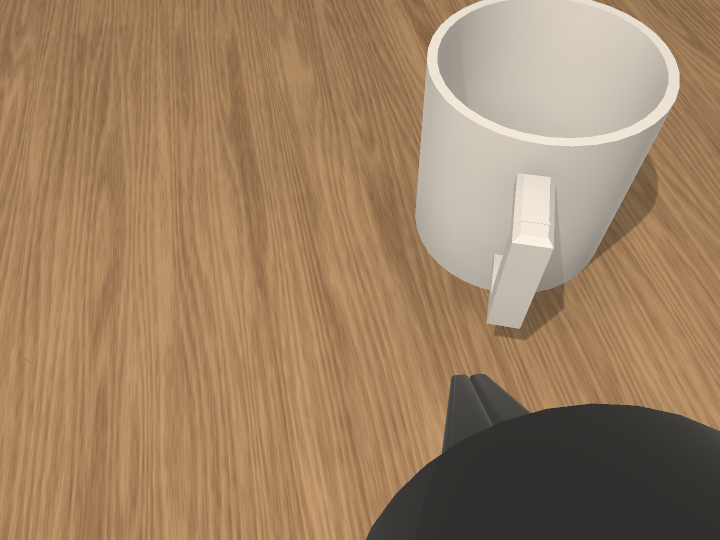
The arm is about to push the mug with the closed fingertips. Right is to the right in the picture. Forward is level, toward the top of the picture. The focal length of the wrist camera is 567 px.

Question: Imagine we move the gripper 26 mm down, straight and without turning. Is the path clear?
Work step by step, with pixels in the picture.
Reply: Path of the gripper's tip: (468, 383) to (458, 416)
Height above the table: 52 mm to 26 mm
Nothing is in the way.
Answer: Yes.

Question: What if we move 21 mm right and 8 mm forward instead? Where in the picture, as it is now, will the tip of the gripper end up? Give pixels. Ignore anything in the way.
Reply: (537, 356)

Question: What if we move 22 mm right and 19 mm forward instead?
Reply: (535, 322)
